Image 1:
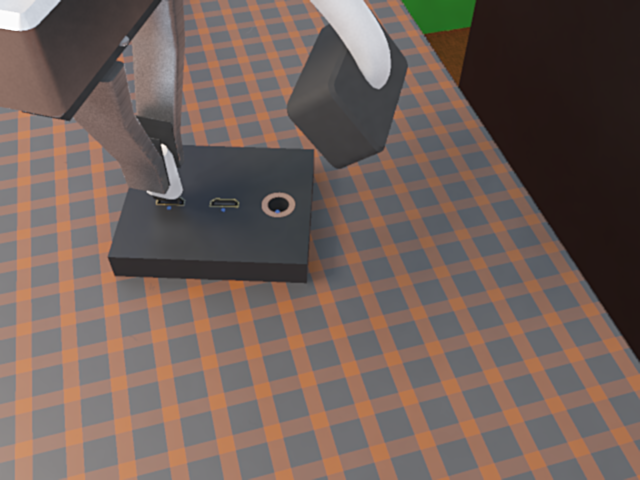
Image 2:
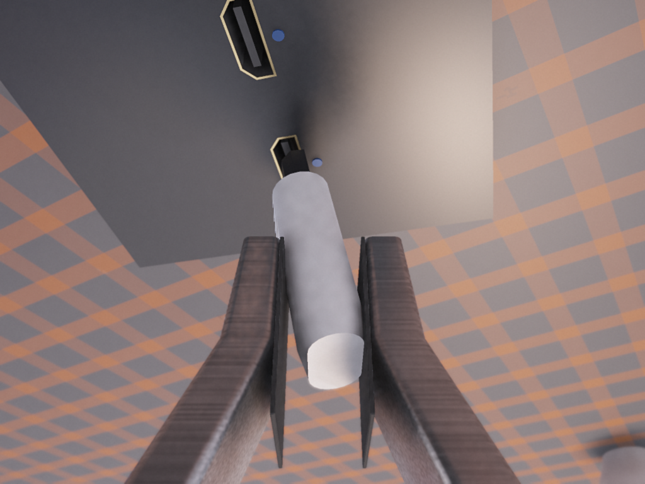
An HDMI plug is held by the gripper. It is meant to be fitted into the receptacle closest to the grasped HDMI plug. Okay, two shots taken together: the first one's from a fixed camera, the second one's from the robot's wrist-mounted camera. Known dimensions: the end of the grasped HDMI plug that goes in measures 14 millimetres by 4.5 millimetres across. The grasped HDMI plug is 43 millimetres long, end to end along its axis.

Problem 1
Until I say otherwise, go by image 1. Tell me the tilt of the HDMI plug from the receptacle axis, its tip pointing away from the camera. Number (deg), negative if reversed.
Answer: +10.3
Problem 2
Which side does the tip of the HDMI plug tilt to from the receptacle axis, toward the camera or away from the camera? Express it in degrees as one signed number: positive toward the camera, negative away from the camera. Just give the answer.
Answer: -10.3
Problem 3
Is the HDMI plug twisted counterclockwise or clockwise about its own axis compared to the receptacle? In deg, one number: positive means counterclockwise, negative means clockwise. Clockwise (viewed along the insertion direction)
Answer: -12.4
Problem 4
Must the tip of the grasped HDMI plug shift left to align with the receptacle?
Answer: no
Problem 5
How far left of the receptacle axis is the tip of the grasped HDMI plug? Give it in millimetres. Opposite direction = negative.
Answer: +1.4
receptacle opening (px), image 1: [170, 201]
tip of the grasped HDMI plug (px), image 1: [167, 198]
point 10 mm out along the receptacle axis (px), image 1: [167, 187]
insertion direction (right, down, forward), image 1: [-0.01, 0.64, 0.77]
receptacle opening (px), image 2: [291, 165]
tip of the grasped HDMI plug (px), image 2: [293, 177]
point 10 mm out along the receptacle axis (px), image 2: [289, 202]
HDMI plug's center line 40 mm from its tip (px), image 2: [331, 344]
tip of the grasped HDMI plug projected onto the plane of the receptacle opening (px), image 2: [293, 170]
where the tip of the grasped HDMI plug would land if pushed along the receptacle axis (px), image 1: [168, 201]
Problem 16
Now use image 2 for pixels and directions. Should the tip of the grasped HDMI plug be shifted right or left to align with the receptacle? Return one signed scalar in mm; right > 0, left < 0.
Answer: -0.5
